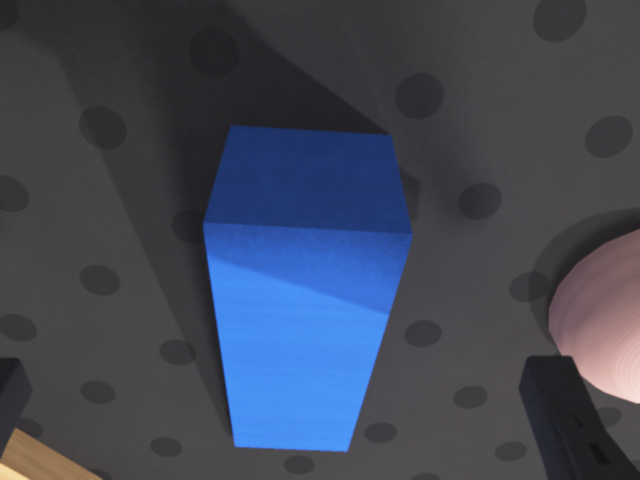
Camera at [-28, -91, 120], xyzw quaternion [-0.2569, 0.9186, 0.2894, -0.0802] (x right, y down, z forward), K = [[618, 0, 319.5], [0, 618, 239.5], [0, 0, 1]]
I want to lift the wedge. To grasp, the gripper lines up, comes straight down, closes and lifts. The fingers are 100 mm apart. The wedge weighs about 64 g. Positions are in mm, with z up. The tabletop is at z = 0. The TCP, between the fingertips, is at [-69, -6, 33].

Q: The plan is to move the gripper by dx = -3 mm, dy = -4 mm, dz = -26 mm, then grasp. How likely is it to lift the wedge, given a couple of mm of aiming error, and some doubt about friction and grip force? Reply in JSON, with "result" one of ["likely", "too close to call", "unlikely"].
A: {"result": "likely"}
